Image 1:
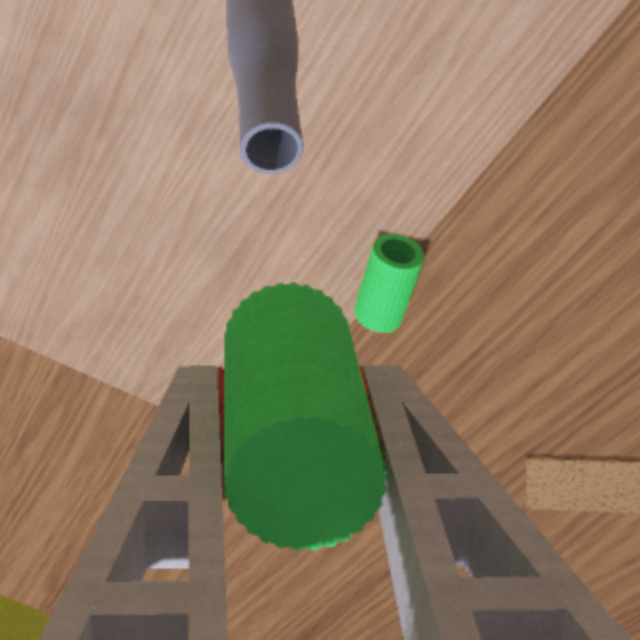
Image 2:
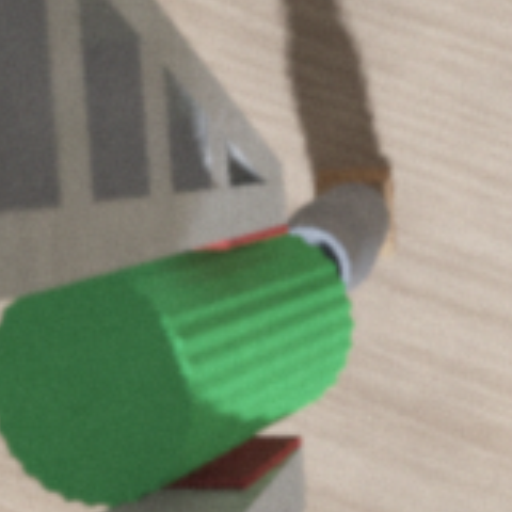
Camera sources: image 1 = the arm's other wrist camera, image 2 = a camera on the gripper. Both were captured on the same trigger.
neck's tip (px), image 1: (271, 149)
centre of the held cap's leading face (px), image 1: (287, 338)
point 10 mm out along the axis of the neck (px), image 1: (274, 185)
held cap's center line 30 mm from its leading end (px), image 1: (305, 483)
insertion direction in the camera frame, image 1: [-0.01, -0.61, 0.79]
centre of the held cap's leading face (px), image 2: (264, 319)
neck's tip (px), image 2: (305, 272)
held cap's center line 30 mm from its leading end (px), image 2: (88, 387)
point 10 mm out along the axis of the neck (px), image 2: (297, 280)
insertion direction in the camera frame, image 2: [0.15, -0.08, 0.99]
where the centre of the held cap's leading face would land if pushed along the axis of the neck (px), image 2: (308, 272)
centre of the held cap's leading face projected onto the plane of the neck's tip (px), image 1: (271, 151)
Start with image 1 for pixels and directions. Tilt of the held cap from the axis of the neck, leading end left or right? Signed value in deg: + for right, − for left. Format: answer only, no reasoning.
-1
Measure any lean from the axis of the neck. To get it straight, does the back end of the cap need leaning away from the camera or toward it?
Away from the camera
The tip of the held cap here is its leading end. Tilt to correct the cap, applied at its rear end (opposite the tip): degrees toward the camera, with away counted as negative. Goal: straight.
-18°
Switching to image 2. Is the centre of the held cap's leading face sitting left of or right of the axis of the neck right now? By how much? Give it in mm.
0 mm
